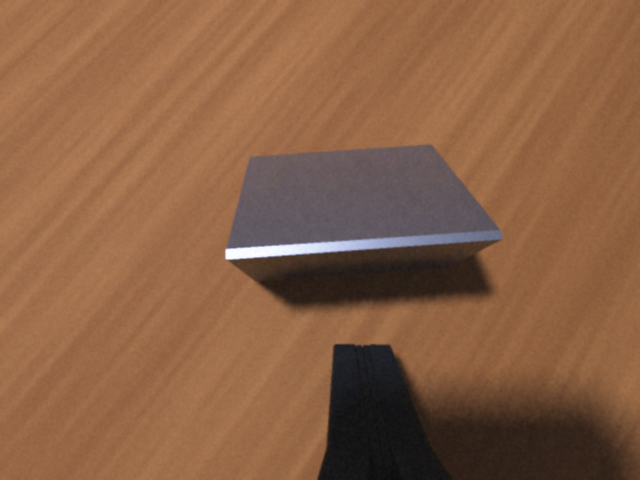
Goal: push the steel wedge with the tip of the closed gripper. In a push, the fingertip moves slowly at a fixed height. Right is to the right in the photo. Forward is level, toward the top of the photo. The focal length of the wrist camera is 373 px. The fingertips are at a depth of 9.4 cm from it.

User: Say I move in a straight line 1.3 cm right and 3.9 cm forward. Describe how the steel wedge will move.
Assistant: It slides, and turns counterclockwise by about 30° (seen from above).

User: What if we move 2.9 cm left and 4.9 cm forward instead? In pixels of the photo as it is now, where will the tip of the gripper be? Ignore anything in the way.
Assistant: [252, 198]
